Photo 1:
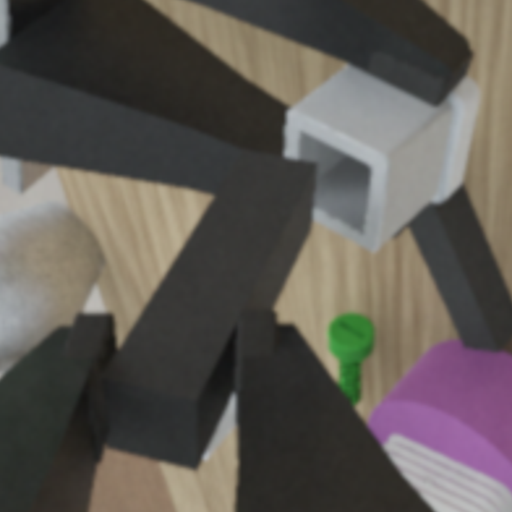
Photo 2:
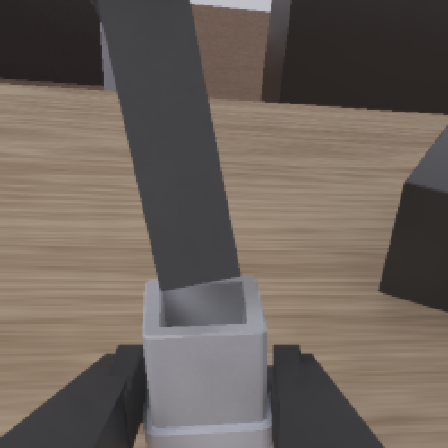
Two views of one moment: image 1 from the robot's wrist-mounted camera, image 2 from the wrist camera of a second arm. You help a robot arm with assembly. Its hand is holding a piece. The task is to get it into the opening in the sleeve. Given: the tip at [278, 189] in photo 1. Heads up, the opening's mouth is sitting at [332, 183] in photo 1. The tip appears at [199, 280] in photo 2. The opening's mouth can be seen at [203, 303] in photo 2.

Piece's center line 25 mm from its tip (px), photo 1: [229, 279]
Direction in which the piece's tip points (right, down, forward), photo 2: [0.17, 0.95, 0.27]

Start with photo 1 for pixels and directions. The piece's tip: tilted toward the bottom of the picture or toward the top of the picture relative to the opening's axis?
Up
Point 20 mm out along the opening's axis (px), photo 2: [197, 185]

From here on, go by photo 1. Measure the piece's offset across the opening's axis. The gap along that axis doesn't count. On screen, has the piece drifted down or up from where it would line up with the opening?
Up

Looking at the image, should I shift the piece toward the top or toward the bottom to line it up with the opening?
Shift it toward the bottom of the image.
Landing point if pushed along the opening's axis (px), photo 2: [201, 319]

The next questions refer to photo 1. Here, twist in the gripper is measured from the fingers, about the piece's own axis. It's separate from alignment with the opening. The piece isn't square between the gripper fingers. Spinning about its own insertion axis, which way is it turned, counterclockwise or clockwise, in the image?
clockwise

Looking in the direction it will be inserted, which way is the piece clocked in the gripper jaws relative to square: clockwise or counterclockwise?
Clockwise
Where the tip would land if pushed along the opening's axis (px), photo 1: [305, 167]
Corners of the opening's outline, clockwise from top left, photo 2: [162, 285], [241, 282], [247, 322], [161, 326]

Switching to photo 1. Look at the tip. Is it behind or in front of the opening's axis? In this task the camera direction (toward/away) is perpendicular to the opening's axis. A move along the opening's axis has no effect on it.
Behind
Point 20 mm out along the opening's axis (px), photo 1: [253, 250]

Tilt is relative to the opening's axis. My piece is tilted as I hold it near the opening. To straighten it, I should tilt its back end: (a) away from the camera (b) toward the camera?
a

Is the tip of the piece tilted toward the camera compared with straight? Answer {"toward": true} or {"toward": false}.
{"toward": false}
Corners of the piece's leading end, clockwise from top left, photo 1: [242, 149], [317, 162], [312, 228], [240, 214]
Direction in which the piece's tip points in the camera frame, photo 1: [0.30, -0.64, 0.71]

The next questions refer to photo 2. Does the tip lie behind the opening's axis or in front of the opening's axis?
In front

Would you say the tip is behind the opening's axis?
No
